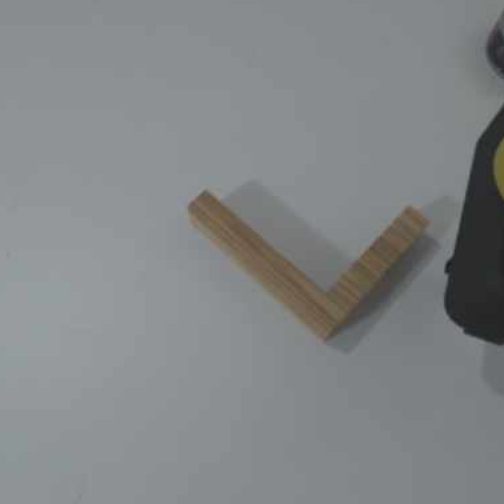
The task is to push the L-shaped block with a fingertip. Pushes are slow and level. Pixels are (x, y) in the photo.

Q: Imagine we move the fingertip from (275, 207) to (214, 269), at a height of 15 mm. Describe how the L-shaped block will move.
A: It slides, and turns counterclockwise by about 25° (seen from above).
